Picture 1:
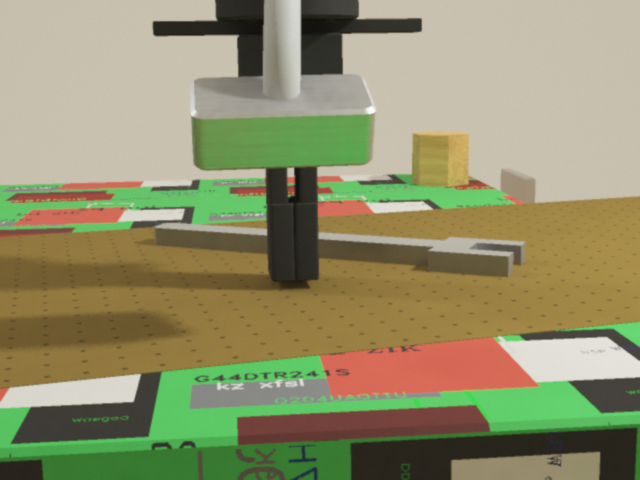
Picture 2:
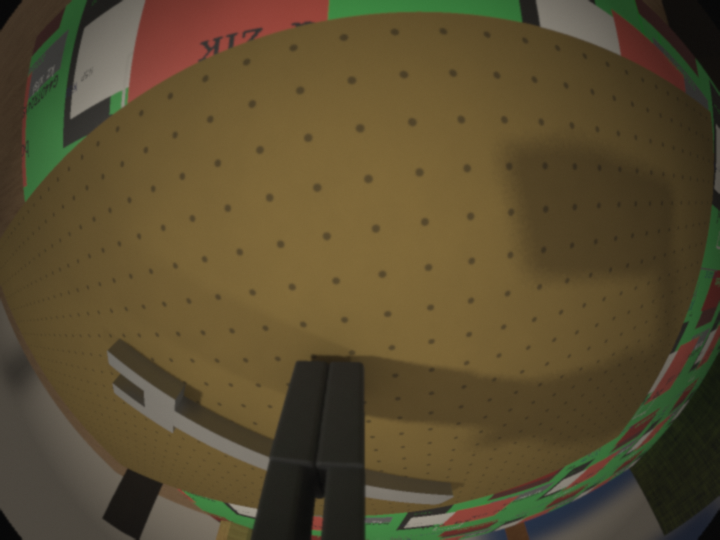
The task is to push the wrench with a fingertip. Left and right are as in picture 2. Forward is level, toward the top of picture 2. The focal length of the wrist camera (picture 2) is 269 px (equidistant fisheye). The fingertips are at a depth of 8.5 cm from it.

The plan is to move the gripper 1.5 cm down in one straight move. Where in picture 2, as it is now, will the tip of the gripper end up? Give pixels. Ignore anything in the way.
(335, 360)

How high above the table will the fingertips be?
-1.1 cm

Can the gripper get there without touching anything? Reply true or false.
false
